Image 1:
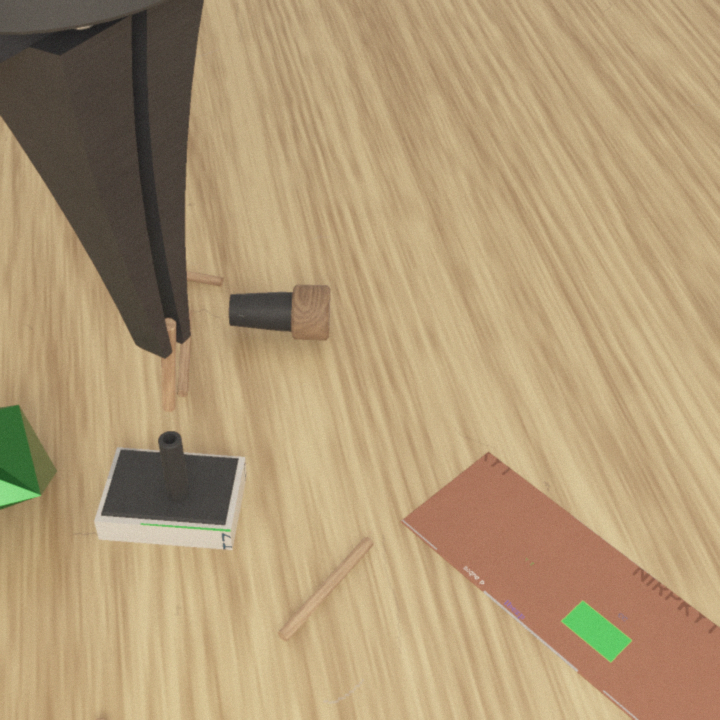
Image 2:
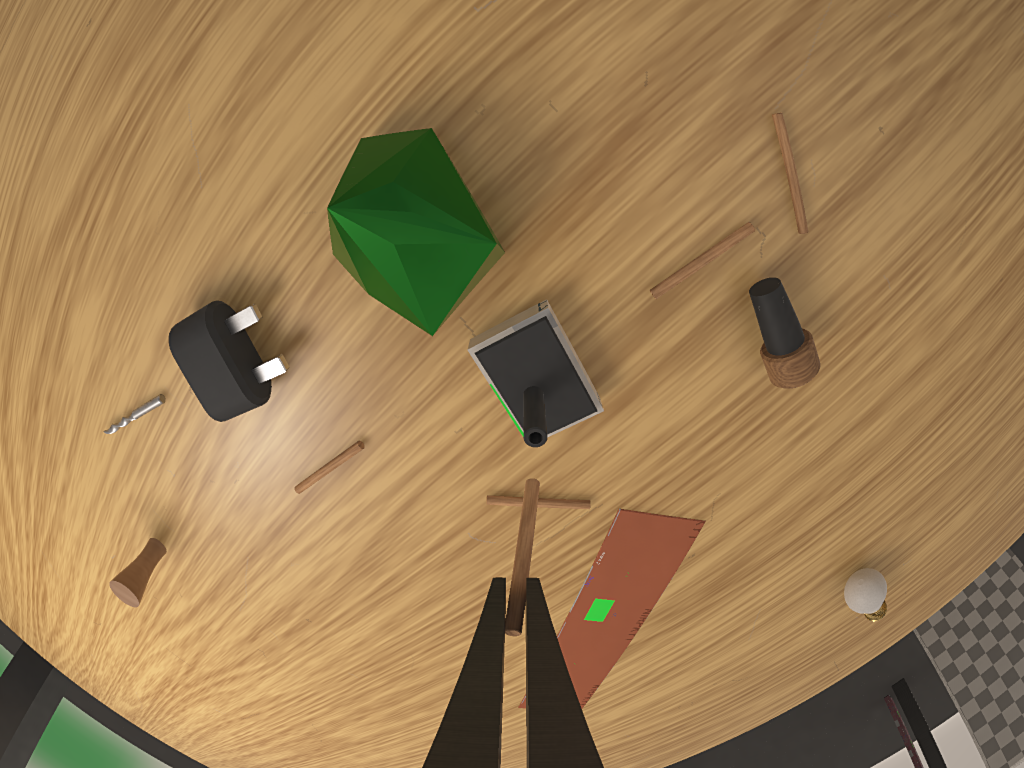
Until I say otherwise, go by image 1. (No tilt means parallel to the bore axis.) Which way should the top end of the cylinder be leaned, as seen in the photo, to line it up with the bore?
Left

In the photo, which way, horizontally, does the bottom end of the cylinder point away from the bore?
Left

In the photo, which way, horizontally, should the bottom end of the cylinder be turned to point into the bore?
Right

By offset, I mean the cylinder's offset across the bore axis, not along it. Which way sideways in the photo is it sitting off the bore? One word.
right

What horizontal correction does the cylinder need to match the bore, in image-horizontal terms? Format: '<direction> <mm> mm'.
left 1.3 mm

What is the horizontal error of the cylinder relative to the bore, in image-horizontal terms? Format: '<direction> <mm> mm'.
right 1.3 mm

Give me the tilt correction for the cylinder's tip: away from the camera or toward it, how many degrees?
Toward the camera, 13.8°

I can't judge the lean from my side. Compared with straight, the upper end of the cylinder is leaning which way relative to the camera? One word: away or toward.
toward

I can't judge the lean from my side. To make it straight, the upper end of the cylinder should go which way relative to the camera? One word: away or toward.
away

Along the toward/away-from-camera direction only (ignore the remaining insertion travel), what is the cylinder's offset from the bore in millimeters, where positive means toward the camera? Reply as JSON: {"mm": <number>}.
{"mm": 3.1}
